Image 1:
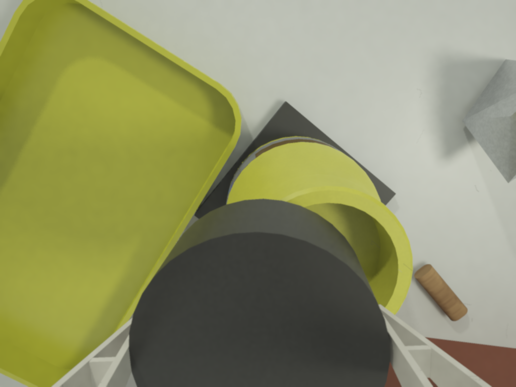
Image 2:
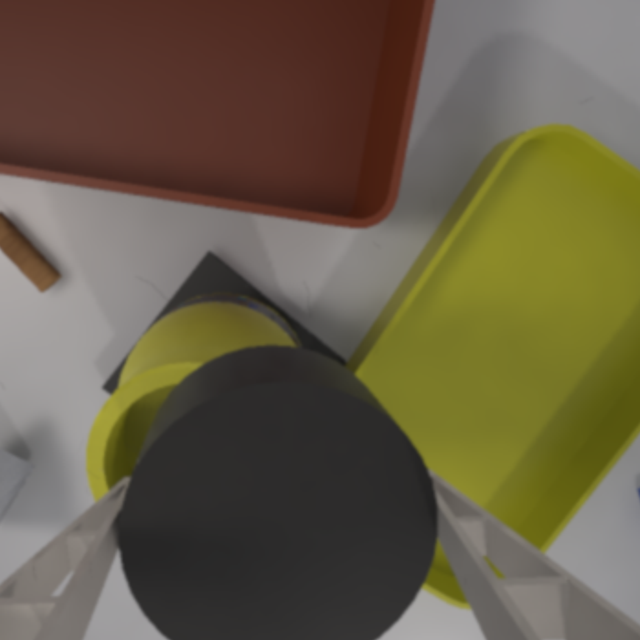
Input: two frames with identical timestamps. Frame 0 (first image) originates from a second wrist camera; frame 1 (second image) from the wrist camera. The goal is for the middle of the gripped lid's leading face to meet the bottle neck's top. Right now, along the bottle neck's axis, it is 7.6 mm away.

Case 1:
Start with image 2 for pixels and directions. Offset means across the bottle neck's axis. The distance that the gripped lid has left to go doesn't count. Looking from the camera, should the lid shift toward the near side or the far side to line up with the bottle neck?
Far side
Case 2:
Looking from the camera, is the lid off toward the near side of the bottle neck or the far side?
Near side
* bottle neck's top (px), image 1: (326, 273)
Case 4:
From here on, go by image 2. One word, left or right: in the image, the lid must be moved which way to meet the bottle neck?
left
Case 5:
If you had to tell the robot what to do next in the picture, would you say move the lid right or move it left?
I'd say move it left.
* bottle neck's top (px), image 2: (192, 468)
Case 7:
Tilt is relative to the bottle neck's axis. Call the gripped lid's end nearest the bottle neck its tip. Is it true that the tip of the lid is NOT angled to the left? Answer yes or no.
no
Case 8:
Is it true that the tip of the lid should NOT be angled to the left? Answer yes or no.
yes
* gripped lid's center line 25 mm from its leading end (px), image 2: (279, 523)
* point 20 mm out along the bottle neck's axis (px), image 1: (339, 303)
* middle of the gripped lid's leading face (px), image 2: (270, 466)
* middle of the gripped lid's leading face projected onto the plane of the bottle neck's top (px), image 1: (261, 286)
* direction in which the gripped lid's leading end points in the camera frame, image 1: [0.05, -0.23, 0.97]
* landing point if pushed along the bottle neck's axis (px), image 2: (270, 453)
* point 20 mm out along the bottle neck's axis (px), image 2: (178, 509)
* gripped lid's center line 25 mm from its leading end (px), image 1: (258, 345)
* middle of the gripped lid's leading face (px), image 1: (262, 297)
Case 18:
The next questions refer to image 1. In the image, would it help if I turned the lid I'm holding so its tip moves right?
No
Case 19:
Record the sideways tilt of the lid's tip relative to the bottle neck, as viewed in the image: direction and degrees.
Right, 5°
